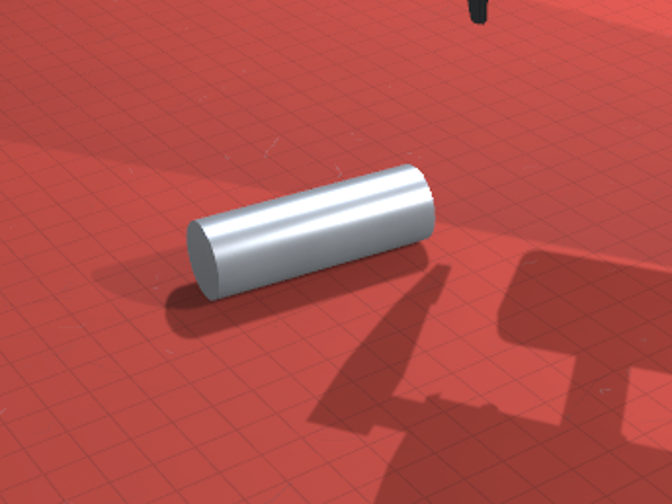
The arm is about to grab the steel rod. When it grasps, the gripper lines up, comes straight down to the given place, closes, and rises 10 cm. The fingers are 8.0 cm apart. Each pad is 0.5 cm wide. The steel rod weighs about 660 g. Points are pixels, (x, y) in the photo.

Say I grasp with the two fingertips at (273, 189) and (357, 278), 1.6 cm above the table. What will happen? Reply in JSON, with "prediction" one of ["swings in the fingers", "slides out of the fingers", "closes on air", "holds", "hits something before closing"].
{"prediction": "holds"}
